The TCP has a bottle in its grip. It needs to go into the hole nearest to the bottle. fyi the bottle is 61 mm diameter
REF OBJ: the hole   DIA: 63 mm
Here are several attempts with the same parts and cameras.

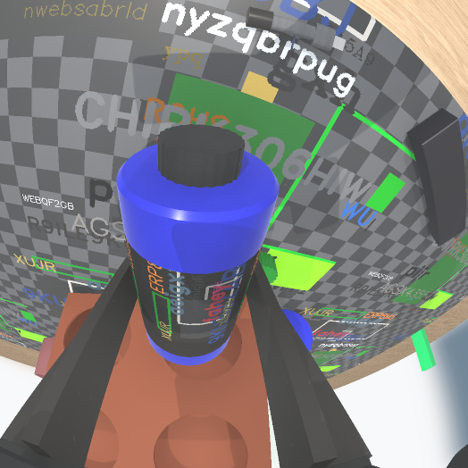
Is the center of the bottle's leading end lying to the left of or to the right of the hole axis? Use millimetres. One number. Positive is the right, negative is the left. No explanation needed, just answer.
-8
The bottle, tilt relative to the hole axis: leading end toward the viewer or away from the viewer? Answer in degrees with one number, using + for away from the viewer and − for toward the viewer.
-2
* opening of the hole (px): (201, 341)
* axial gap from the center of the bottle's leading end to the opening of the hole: 16 mm

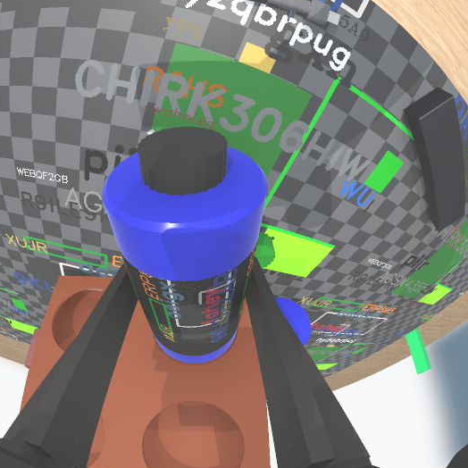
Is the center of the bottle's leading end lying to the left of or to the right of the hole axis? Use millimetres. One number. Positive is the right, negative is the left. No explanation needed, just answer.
0
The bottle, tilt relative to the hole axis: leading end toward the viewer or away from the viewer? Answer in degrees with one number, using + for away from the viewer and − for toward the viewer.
0
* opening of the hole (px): (195, 324)
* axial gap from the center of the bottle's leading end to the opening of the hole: 0 mm
